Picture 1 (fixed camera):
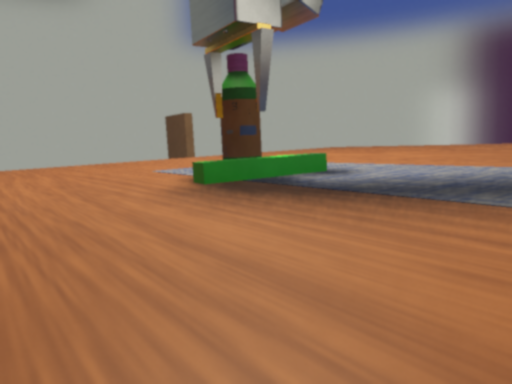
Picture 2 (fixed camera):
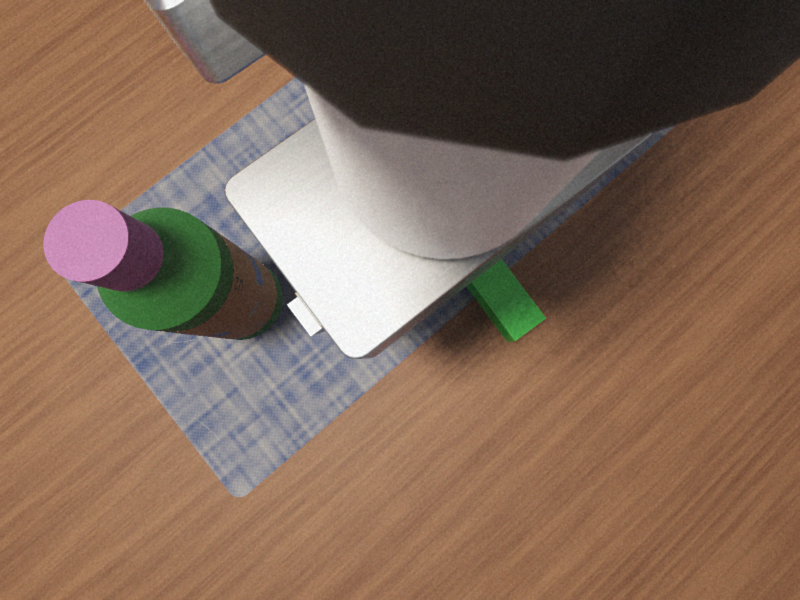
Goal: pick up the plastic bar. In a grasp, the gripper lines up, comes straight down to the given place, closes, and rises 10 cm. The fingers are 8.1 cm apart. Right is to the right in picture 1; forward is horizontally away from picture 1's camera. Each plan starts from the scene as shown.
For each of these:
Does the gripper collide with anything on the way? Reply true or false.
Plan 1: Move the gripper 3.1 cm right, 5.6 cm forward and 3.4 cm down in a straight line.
true
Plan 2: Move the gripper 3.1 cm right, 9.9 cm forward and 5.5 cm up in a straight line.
true
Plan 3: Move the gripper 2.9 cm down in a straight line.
false
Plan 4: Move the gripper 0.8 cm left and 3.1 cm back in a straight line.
false
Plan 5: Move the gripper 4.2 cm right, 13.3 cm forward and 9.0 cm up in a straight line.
true
